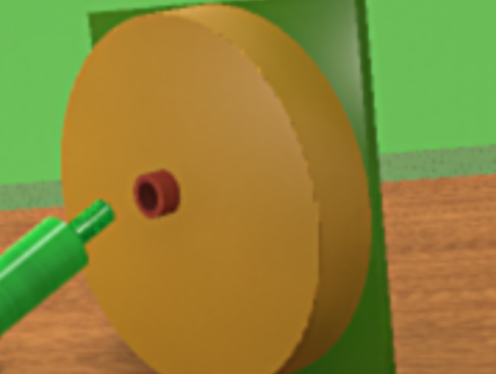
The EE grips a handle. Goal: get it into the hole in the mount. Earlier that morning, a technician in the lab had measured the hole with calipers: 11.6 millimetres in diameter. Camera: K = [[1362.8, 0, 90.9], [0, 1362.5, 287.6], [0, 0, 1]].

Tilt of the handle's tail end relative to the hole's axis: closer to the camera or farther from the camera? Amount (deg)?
farther, 6°
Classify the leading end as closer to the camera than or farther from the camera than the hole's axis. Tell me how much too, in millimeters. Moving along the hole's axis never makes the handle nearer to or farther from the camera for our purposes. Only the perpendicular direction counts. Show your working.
Leading end at (106, 210), hole at (148, 196)
Gap along the axis ≈ 18.5 mm
Pushed straight in, it lands at (145, 199)
Its miss has a component of 2.8 px farther from the camera
Scale that way ≈ 1.7 px/mm
Offset = 2.8 / 1.7 = 1.6 mm
So: farther, 1.6 mm
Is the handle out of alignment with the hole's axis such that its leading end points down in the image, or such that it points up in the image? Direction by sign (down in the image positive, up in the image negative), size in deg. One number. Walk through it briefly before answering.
Leading end at (106, 210)
30 mm back along its center line: (46, 258)
If it were straight, that would be at (37, 228)
The difference has a component of 31.4 px down in the image
At about 2.9 px/mm, that's 31.4 / 2.9 = 10.8 mm
Its tail end leans asin(10.8 / 30) = 21° that way, so its leading end points up in the image
So: -21
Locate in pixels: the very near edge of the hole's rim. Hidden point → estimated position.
(157, 193)
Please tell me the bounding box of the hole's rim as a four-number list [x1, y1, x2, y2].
[137, 180, 158, 212]
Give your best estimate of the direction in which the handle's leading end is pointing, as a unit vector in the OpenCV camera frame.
[0.69, -0.58, 0.43]
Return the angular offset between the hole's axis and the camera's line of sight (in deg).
52°
